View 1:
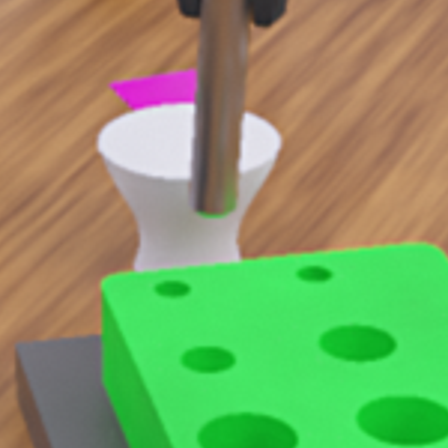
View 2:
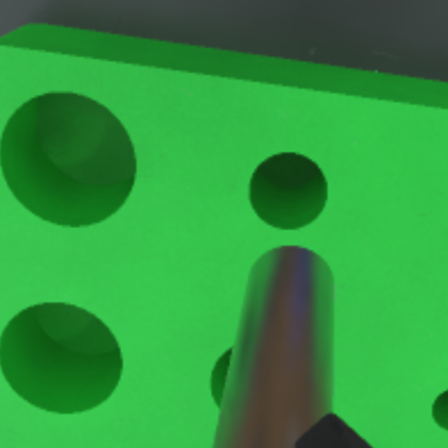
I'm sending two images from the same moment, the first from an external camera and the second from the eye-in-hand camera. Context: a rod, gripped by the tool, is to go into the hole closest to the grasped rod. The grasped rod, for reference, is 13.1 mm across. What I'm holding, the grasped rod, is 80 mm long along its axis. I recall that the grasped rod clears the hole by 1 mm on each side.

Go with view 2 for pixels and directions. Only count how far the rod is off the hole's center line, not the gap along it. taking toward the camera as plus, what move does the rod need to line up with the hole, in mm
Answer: +1 mm

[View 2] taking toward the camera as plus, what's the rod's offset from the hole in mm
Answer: -1 mm

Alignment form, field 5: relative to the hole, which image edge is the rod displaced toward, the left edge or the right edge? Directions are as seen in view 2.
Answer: Right edge

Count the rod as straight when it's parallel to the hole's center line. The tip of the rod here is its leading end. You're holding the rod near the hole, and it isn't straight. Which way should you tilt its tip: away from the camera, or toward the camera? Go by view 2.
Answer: away

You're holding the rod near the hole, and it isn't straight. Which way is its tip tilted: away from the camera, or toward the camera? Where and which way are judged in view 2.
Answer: toward

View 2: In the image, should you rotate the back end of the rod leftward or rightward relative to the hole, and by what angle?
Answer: Rightward, 2°

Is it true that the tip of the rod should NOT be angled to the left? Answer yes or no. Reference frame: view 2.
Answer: no

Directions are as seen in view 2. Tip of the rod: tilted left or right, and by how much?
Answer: Right by 2°
